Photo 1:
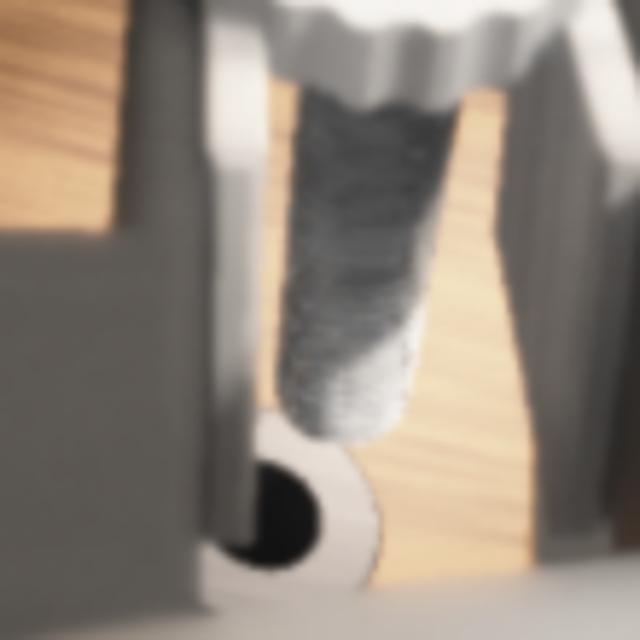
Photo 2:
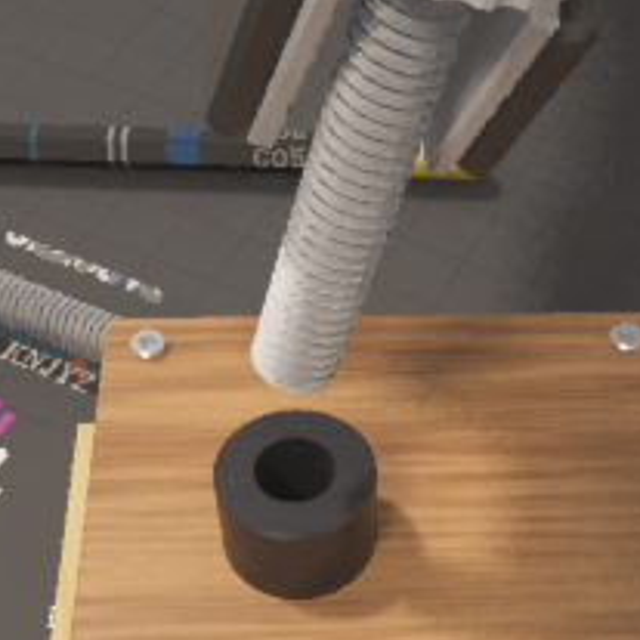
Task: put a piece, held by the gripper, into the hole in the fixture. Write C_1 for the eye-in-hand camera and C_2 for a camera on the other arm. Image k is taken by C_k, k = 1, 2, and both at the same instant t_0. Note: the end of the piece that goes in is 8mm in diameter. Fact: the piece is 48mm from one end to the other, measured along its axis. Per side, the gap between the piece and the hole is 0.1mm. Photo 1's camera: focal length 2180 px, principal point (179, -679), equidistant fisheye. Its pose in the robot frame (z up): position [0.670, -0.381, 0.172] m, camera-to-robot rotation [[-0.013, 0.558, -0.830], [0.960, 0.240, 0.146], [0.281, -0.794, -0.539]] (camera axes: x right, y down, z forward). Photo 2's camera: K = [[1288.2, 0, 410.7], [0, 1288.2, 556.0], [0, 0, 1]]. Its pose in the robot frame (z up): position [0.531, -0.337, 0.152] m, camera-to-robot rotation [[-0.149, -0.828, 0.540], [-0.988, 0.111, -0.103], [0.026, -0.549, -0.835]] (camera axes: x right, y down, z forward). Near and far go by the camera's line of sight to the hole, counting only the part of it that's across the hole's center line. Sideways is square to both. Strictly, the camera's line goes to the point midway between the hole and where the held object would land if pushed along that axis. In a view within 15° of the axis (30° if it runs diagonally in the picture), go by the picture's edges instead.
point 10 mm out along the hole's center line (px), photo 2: (289, 405)
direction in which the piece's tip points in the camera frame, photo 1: [0.00, 0.83, 0.56]
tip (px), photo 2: (293, 363)
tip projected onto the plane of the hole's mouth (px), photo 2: (301, 474)
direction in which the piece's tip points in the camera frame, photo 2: [-0.30, 0.56, 0.77]
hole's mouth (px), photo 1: (261, 513)
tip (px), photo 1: (340, 390)
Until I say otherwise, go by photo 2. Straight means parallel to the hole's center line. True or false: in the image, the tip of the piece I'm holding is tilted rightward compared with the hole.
False
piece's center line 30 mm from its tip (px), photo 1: (378, 96)
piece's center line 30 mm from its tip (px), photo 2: (388, 79)
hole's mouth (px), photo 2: (294, 469)
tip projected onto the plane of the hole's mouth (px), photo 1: (252, 503)
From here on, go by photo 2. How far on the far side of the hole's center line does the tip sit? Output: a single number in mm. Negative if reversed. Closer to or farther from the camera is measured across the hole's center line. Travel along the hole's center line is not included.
-1
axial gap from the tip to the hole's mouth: 17 mm
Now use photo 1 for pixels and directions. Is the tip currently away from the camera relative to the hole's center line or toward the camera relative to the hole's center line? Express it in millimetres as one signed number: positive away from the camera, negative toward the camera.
0
